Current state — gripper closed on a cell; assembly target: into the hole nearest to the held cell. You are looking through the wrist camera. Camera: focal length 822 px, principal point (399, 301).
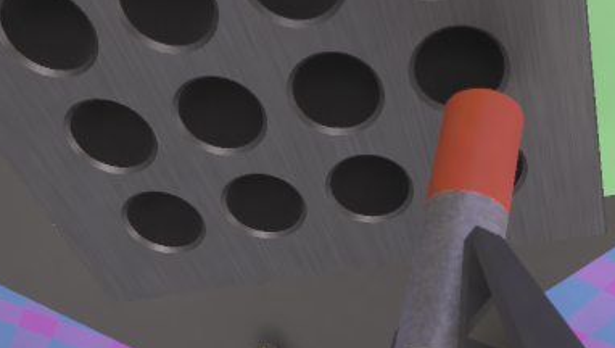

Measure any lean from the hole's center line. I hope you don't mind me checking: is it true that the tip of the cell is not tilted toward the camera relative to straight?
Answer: No
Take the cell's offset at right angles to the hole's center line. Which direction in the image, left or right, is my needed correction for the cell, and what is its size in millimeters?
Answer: Left, 4.4 mm
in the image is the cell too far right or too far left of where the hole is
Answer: too far right
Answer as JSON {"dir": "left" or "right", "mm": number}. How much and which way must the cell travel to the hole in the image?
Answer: {"dir": "left", "mm": 4.4}
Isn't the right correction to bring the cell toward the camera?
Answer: Yes
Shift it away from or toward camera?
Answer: Toward
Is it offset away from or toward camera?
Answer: Away
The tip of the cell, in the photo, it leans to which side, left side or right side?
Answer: right
